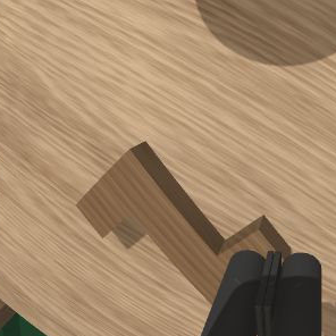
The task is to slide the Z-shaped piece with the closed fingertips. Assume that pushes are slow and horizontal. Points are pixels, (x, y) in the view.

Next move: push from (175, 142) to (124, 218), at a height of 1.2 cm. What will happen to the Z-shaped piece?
It slides, and turns counterclockwise by about 40° (seen from above).
